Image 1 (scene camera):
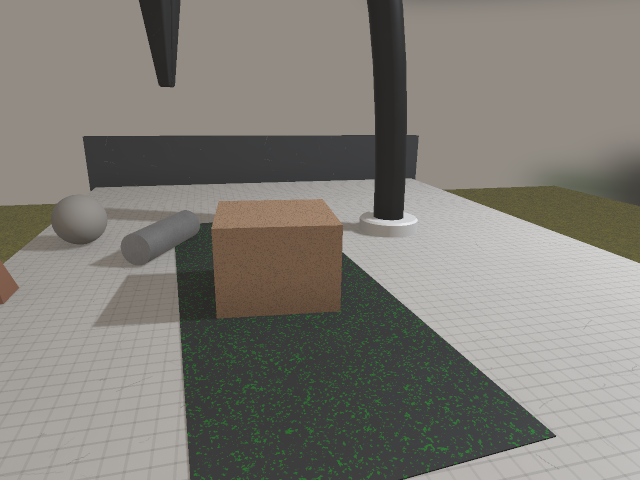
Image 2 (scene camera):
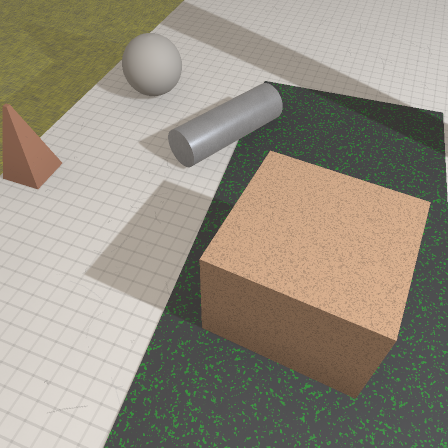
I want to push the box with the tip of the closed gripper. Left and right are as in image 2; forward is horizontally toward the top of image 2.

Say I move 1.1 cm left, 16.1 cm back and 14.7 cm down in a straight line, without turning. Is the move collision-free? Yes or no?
No
